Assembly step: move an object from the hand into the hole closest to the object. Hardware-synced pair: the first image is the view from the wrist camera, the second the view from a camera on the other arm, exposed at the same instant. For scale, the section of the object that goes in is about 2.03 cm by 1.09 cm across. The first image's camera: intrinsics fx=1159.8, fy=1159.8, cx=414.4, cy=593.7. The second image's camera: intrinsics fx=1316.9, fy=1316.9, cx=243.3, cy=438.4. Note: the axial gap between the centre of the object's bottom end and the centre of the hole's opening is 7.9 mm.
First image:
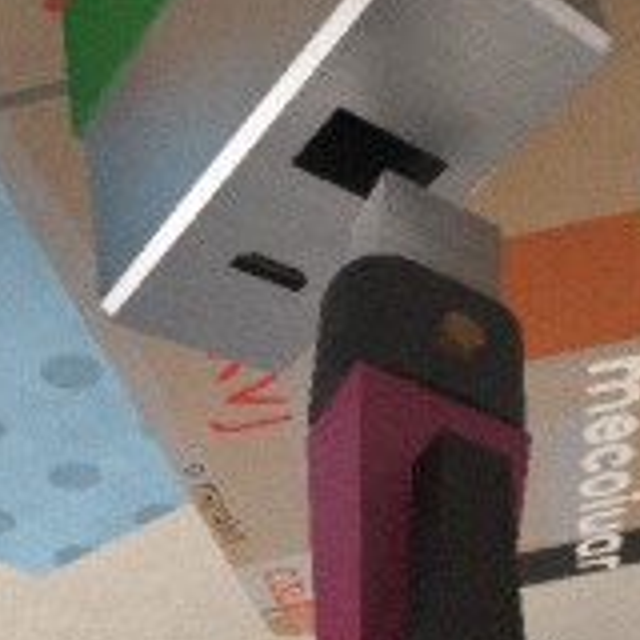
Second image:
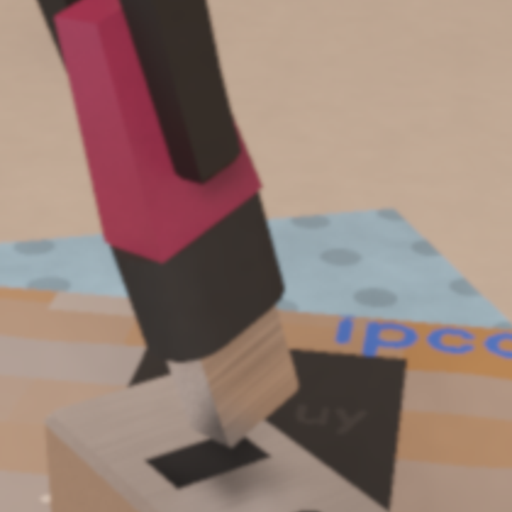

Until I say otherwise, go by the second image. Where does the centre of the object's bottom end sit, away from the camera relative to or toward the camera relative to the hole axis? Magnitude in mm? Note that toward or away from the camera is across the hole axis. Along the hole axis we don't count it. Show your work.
The second image: tip at (246, 410), hole at (208, 458)
The first image: tip at (426, 223), hole at (371, 164)
Let g be the gap along the axis, d the offset away from the second image's camera, and s the offset to the right in the second image
s ≈ 7.4 mm
In the second image it looks 9.5 mm out along the axis: 0.85 g + 0.53 d - 0.01 s = 9.5
In the first image it looks 6.4 mm across the axis (right is positive): 0.99 d + 0.14 s = 6.4
Solving: g = 7.9 mm, d = 5.4 mm
=> away, 5.4 mm
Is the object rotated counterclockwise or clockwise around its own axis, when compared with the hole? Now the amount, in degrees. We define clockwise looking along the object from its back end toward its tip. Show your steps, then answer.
Across its tip, its midline runs from (212, 439) to (278, 382)
Matched to the hole, that would run from (207, 436) to (284, 385)
So it's rolled about 11° counterclockwise
=> counterclockwise, 11°
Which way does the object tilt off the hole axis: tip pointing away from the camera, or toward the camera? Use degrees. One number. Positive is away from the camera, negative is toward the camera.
+9
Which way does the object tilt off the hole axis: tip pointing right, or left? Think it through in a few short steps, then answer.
Tip at (246, 410)
50 mm back along its center line: (177, 194)
If it were straight, that would be at (251, 168)
The difference has a component of 72.9 px left
At about 5.65 px/mm, that's 72.9 / 5.65 = 12.9 mm
Its back end leans asin(12.9 / 50) = 15° that way, so its tip points right
=> right
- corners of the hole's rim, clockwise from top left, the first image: (338, 105), (451, 164), (399, 215), (288, 163)
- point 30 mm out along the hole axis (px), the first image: (406, 321)
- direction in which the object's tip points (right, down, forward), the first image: [0.03, -0.80, 0.59]
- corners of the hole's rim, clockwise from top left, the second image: (143, 460), (236, 429), (272, 456), (177, 489)
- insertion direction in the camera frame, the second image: [-0.02, 0.86, 0.52]
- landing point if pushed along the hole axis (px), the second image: (245, 444)
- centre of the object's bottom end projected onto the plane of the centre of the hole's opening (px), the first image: (417, 184)
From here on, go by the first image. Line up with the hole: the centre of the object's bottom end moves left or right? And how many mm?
left, 6.3 mm
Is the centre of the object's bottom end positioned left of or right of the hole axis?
right
